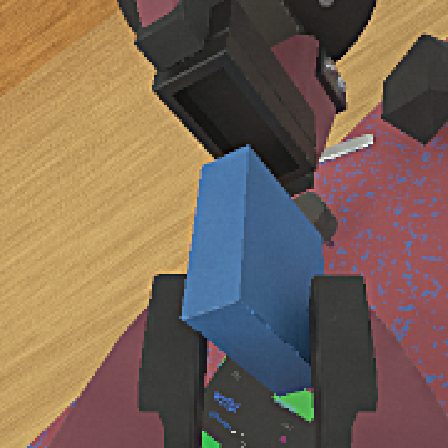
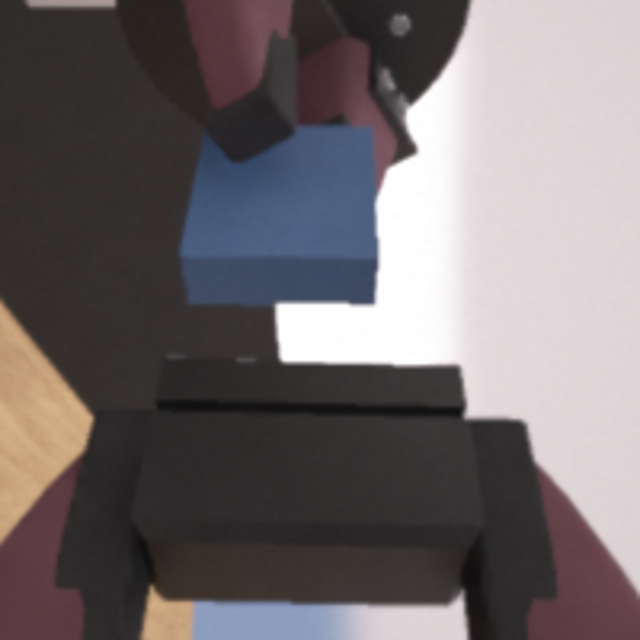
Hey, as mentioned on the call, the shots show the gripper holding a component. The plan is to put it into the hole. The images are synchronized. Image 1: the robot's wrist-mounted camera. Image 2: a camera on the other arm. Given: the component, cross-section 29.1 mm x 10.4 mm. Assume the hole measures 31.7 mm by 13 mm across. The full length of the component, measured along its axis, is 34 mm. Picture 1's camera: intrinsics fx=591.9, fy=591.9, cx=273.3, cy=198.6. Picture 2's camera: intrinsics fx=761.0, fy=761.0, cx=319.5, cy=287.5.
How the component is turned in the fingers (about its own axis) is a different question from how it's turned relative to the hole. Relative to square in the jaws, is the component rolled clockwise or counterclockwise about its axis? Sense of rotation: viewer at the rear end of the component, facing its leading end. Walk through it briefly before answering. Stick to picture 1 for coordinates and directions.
Across its leading end, its midline runs from [243, 211] to [287, 193]
Square in the fingers, that would run from [239, 201] to [291, 202]
So it's rolled about 31° counterclockwise
Answer: Counterclockwise
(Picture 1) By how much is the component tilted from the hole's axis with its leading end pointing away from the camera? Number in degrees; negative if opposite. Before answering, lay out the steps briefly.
If it were straight, the component would be seen about 46° from end-on
It's seen about 46° from end-on
Its rear end leans 46 - 46 = 0°
Answer: 0
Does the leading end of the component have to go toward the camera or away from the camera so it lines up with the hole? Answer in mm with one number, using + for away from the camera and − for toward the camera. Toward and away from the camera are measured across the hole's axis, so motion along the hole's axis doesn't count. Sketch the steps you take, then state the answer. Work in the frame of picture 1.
Picture 1: leading end at [265, 202], hole at [239, 133]
Picture 2: leading end at [281, 282], hole at [311, 402]
Let g be the gap along the axis, d the offset away from picture 1's camera, and s the offset to the right in picture 1
s ≈ 6.0 mm
In picture 1 it looks 13.2 mm out along the axis: 0.64 g + 0.77 d - 0.03 s = 13.2
In picture 2 it looks 17.6 mm out along the axis: 0.81 g - 0.33 d + 0.48 s = 17.6
Solving: g = 18.9 mm, d = 1.7 mm
Answer: -1.7
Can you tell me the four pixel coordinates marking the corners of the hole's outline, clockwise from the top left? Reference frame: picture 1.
[171, 94], [223, 67], [300, 167], [253, 188]
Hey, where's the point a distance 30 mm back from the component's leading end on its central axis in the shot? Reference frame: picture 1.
[261, 334]
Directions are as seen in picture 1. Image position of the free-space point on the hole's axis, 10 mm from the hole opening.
[237, 164]
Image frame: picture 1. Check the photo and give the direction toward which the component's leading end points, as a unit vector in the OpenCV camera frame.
[0.01, -0.72, 0.70]
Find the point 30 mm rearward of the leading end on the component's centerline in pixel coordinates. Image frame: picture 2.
[289, 162]
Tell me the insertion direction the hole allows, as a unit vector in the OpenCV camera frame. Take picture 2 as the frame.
[-0.01, 0.71, -0.70]
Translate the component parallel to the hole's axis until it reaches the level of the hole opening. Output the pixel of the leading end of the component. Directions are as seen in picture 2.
[274, 384]
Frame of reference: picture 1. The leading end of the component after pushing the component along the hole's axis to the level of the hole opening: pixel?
[266, 140]
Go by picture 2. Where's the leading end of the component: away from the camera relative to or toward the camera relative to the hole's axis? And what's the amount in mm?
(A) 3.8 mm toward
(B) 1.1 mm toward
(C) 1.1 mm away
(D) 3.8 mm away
A
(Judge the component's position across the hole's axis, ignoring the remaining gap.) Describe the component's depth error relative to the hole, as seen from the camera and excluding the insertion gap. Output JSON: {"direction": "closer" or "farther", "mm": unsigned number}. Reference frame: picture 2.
{"direction": "closer", "mm": 3.8}
